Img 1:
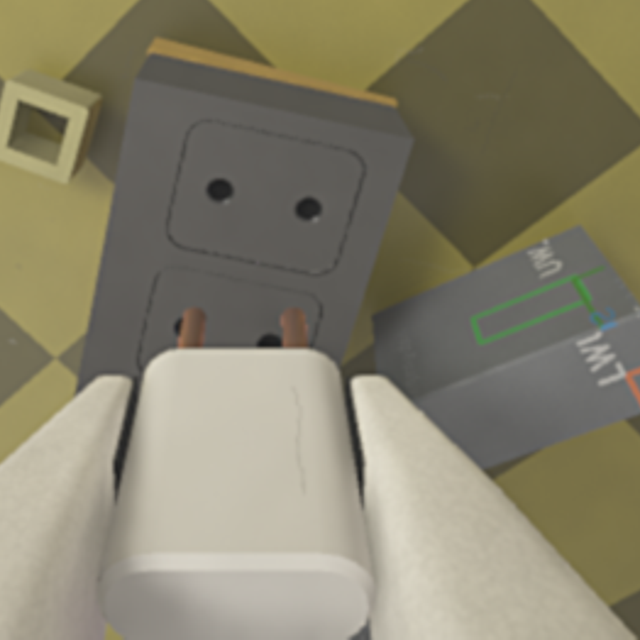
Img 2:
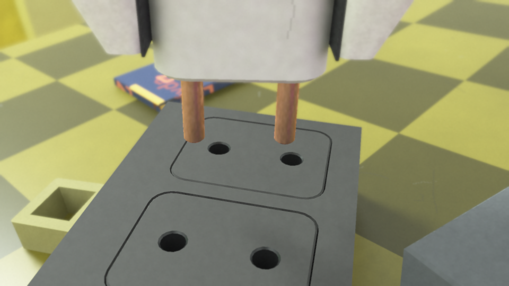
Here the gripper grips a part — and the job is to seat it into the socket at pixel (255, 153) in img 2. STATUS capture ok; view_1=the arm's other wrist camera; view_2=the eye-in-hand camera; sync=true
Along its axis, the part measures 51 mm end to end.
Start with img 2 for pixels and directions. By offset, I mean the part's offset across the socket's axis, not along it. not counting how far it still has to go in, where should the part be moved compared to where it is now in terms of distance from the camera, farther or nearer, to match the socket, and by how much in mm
farther, 16.5 mm
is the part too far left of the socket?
yes
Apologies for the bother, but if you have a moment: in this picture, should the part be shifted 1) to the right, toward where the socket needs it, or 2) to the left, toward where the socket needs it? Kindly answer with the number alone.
1
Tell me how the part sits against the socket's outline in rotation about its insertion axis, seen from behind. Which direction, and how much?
Counterclockwise, 13 degrees
